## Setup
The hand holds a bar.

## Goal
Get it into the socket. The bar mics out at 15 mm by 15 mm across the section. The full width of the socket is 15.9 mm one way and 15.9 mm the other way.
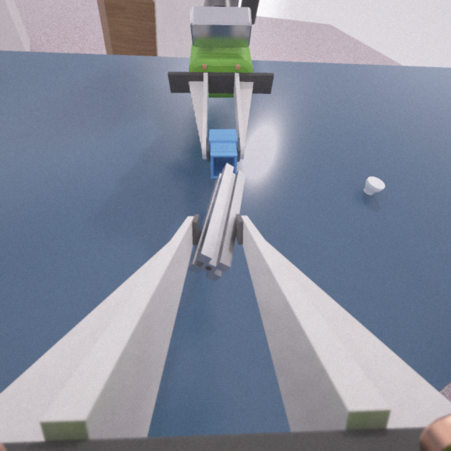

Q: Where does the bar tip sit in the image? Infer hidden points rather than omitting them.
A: (230, 176)
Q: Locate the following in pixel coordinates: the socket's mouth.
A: (223, 167)
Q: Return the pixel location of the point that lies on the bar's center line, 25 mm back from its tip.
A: (225, 197)
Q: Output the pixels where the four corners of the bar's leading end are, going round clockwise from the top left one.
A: (226, 162), (245, 174), (234, 189), (216, 178)
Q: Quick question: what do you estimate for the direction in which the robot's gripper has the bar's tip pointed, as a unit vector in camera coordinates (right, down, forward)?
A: [0.14, -0.68, 0.72]
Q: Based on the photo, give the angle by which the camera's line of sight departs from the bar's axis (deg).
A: 32.4°
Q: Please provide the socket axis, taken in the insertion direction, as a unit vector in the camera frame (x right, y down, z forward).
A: [-0.03, -0.69, 0.72]
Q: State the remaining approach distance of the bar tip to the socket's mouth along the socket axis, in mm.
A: 16 mm
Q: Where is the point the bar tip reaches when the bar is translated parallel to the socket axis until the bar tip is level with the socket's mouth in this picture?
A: (229, 164)
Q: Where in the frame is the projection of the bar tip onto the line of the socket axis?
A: (224, 179)
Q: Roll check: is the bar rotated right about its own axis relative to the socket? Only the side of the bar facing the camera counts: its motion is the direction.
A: Yes
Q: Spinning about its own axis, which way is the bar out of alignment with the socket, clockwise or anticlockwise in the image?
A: It's out clockwise.
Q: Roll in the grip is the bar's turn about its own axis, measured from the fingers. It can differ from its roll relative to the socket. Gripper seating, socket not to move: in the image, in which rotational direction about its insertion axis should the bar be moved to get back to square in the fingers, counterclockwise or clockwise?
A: Counterclockwise
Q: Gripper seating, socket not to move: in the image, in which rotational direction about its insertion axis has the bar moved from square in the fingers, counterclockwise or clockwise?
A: Clockwise
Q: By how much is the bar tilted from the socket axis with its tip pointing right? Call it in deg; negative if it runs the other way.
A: 9.9
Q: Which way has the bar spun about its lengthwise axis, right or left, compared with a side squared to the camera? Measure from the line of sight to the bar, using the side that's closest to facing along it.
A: Right
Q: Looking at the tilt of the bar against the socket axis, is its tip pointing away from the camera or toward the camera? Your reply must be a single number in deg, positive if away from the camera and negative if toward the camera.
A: 1.0
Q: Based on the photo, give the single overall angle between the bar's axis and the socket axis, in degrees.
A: 10.0°
